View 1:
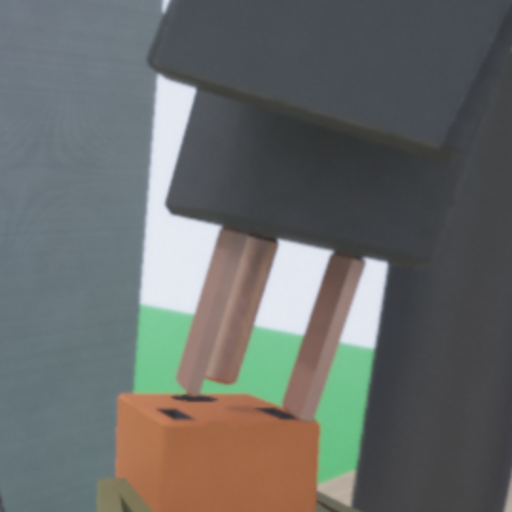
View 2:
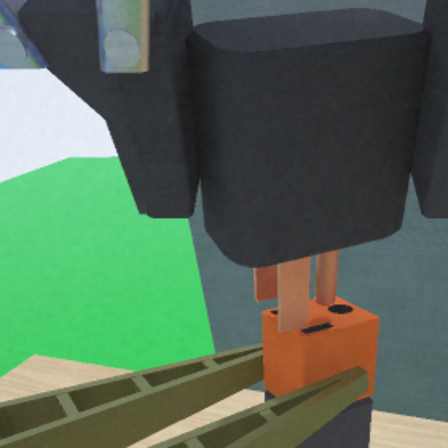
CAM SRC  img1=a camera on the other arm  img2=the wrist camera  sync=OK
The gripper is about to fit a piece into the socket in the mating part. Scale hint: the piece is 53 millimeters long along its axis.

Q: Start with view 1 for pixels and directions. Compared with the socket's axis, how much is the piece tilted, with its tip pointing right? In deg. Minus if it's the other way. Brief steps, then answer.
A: Tip at [228, 391]
30 mm back along its center line: [306, 140]
If it were straight, that would be at [239, 136]
The difference has a component of 66.7 px right
At about 9.42 px/mm, that's 66.7 / 9.42 = 7.1 mm
Its back end leans asin(7.1 / 30) = 14° that way, so its tip points left
So: -14
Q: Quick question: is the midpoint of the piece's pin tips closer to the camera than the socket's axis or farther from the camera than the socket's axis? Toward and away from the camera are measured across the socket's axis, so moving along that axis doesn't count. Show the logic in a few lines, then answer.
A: View 1: tip at [228, 391], socket at [210, 406]
View 2: tip at [301, 307], socket at [319, 314]
Let g be the gap along the axis, d the offset away from view 1's camera, and s the offset to the right in view 1
s ≈ 2.0 mm
In view 1 it looks 1.9 mm out along the axis: 0.99 g + 0.17 d = 1.9
In view 2 it looks -4.1 mm across the axis (right is positive): 0.97 d + 0.23 s = -4.1
Solving: g = 2.7 mm, d = -4.7 mm
So: Closer
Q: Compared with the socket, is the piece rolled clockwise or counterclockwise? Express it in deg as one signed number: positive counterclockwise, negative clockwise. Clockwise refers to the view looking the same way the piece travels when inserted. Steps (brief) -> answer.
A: Across its tip, its midline runs from [170, 377] to [287, 405]
Matched to the socket, that would run from [172, 379] to [284, 403]
So it's rolled about 7° clockwise
So: -7
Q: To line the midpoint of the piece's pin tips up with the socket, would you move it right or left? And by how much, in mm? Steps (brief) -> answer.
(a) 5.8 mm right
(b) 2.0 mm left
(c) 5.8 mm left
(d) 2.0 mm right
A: Tip at [228, 391], socket at [210, 406]
Gap along the axis ≈ 2.7 mm
Pushed straight in, it lands at [227, 413]
Its miss has a component of 17.5 px right
Scale that way ≈ 8.57 px/mm
Offset = 17.5 / 8.57 = 2.0 mm
So: b
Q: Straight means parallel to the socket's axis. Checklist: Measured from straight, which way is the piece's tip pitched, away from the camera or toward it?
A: The tip is pitched 2° away from the camera.
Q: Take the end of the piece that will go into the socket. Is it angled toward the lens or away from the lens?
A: Away from the lens
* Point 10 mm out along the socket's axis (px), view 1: [213, 327]
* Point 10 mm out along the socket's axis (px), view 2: [320, 271]
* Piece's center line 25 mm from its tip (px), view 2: [304, 198]
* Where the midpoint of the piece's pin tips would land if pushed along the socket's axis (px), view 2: [301, 319]
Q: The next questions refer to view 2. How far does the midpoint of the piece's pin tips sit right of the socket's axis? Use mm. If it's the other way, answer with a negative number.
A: -4.2
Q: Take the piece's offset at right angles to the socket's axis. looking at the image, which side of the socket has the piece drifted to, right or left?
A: left
